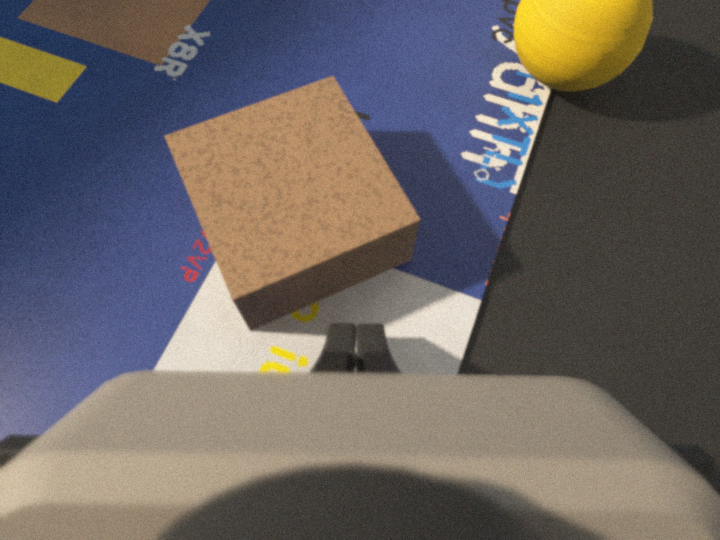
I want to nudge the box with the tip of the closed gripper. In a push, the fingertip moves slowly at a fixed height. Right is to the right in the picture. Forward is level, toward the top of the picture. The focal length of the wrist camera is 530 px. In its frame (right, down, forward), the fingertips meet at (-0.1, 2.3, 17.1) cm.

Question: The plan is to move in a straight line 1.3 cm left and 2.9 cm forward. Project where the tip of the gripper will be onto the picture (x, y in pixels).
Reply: (319, 258)

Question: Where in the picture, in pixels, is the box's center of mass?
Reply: (292, 200)

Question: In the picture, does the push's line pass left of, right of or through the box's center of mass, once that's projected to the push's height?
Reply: Through it

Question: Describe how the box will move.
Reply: It slides along with almost no turn.
